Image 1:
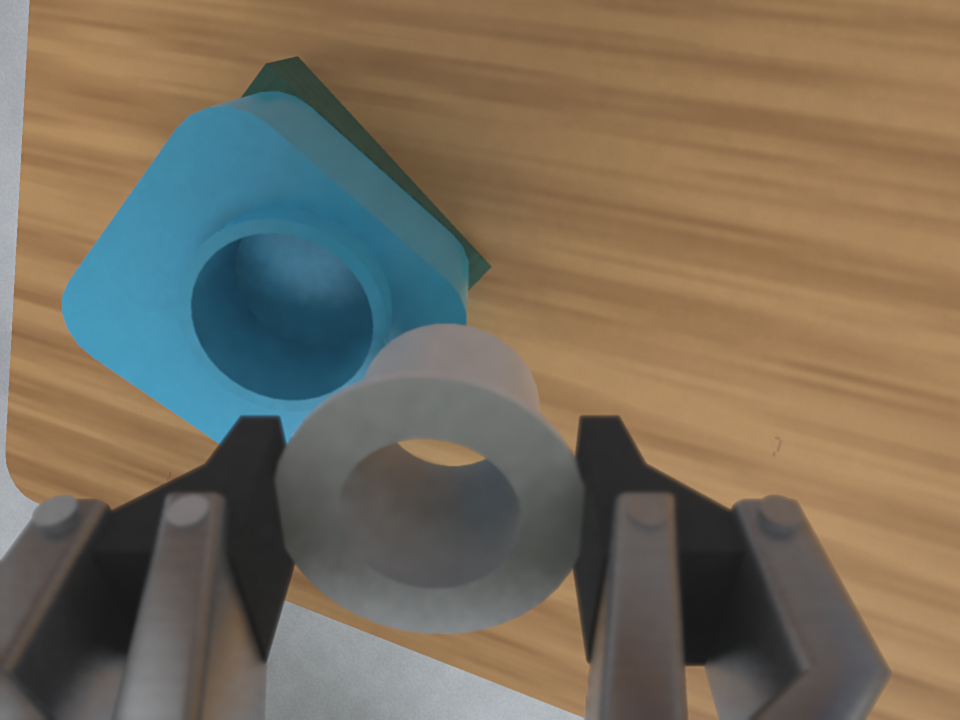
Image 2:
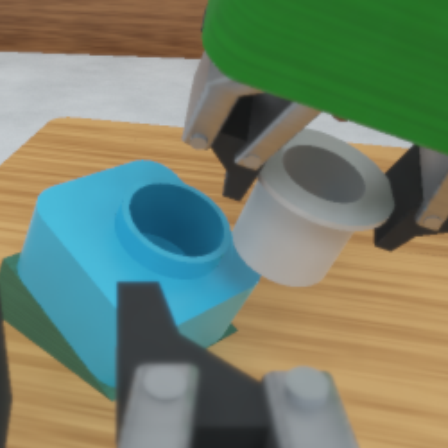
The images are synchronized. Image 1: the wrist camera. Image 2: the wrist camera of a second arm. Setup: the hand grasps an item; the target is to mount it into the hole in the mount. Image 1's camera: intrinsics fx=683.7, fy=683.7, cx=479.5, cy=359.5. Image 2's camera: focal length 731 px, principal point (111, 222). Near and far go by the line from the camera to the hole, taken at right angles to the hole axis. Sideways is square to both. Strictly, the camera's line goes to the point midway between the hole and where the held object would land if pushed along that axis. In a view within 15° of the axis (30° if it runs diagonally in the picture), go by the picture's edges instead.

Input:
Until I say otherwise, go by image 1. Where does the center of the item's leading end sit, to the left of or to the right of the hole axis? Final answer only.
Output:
right
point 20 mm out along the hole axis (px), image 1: (250, 369)
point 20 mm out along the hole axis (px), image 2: (198, 175)
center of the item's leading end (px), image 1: (449, 406)
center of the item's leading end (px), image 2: (280, 248)
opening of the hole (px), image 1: (282, 321)
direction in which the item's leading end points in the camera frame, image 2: [-0.24, 0.71, 0.66]
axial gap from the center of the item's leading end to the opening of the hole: 11.6 mm
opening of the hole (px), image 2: (177, 218)
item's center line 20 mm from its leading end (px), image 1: (438, 469)
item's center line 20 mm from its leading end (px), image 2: (306, 202)
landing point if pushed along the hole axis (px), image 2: (264, 271)
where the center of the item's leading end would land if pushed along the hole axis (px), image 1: (452, 377)

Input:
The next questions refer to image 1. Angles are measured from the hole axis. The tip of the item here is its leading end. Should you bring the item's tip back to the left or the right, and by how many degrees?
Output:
The left, 3°

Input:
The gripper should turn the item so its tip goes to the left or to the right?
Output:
So the tip goes to the left.

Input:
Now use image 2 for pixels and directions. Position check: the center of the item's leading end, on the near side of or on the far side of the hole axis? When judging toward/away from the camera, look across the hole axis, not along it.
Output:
near side

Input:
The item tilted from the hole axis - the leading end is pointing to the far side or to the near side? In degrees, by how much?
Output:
0 degrees
